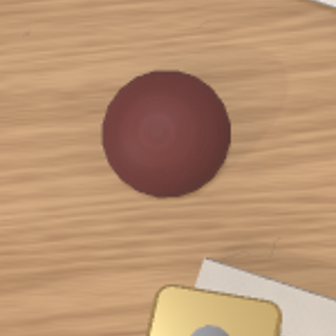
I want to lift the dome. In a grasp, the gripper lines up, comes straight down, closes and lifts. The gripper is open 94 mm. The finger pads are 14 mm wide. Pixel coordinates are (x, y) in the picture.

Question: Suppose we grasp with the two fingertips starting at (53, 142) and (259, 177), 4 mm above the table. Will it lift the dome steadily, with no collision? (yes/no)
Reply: yes
